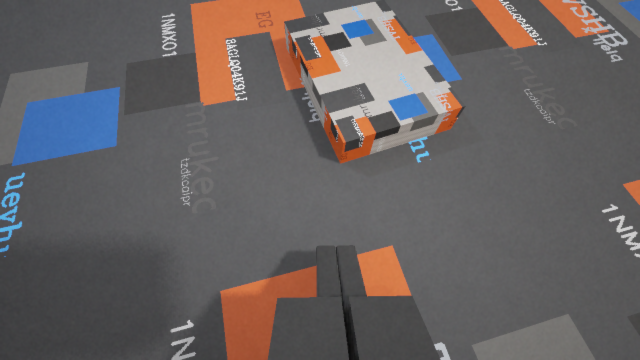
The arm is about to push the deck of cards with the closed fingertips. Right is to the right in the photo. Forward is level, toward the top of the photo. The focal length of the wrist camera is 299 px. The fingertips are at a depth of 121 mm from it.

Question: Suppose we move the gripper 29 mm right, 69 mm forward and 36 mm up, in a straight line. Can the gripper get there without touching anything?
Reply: Yes
